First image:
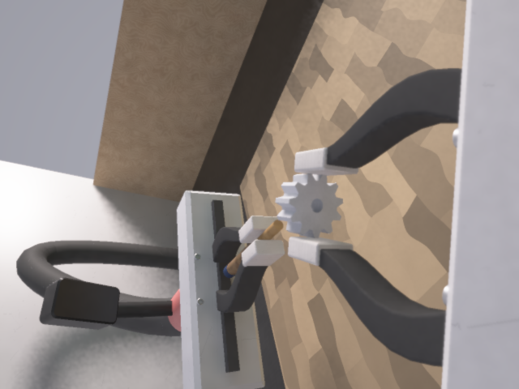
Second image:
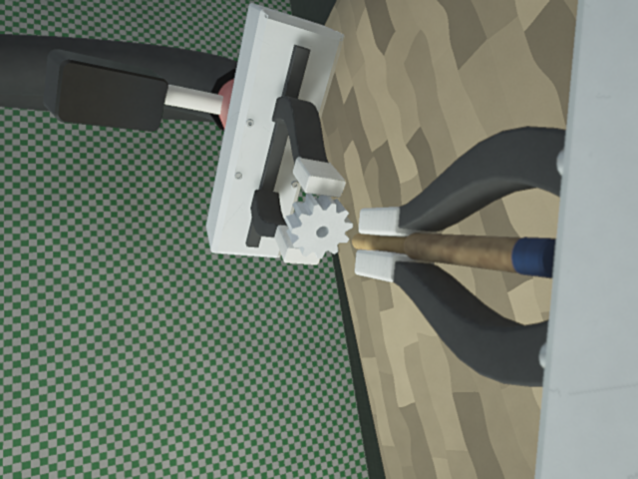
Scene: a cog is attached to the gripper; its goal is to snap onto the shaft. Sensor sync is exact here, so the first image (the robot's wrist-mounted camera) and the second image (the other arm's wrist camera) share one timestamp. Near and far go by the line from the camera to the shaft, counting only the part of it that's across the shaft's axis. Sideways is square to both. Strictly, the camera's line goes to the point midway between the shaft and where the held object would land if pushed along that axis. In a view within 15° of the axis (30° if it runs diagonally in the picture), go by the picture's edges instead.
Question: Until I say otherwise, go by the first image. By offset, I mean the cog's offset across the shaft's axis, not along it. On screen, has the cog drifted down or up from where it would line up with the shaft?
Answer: Down
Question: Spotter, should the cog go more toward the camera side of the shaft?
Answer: No
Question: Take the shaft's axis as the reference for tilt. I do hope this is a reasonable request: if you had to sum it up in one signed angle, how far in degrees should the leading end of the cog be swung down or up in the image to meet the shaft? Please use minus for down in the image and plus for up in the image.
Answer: -24°
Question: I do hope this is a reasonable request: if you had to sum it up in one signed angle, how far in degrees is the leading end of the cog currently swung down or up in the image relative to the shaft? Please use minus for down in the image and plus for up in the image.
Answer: +24°
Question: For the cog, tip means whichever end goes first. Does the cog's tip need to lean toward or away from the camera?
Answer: It needs to lean toward the camera.
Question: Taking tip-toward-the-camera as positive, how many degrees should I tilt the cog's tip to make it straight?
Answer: 18 degrees
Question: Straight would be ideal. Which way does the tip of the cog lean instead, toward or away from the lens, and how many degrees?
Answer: Away from the lens, 18°
